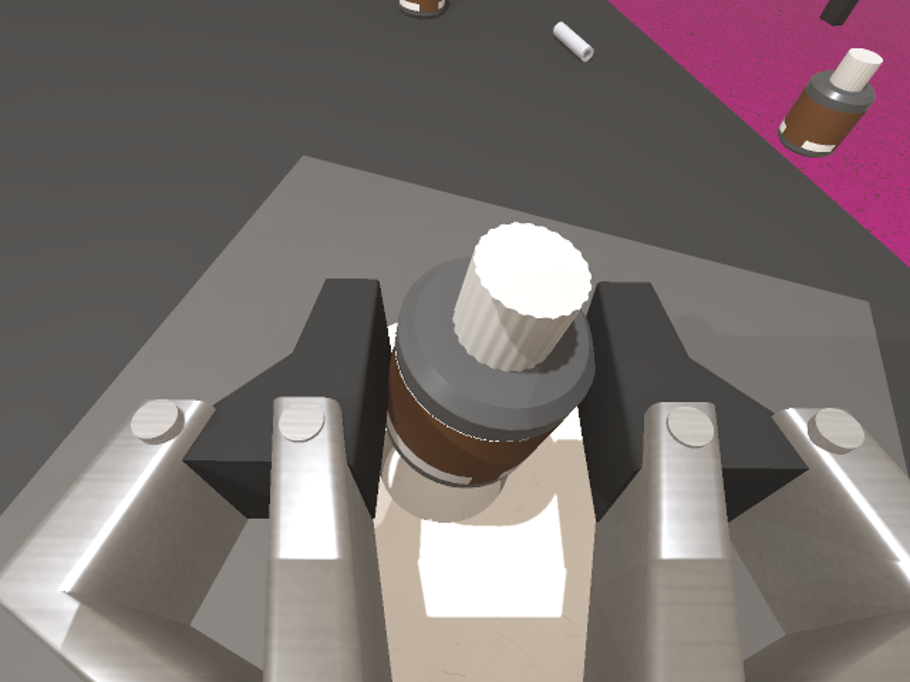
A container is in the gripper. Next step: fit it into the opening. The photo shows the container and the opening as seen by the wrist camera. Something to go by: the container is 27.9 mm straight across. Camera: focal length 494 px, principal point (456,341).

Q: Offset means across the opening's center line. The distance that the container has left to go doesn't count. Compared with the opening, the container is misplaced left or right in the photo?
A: Right

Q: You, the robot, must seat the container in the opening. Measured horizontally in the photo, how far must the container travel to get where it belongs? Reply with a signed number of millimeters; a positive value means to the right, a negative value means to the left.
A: -1.9 mm

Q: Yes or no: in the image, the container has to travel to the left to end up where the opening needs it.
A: Yes

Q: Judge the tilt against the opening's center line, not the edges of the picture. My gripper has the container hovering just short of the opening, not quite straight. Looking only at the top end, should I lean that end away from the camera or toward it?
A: Away from the camera.

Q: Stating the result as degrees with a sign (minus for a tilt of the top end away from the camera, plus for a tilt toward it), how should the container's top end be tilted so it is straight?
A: -2°

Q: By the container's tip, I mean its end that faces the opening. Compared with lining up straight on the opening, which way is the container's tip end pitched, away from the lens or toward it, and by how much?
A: Away from the lens, 2°

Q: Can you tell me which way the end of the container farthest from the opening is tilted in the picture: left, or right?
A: Right

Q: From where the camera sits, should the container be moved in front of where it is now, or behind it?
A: behind

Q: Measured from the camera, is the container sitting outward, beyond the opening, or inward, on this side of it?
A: Inward
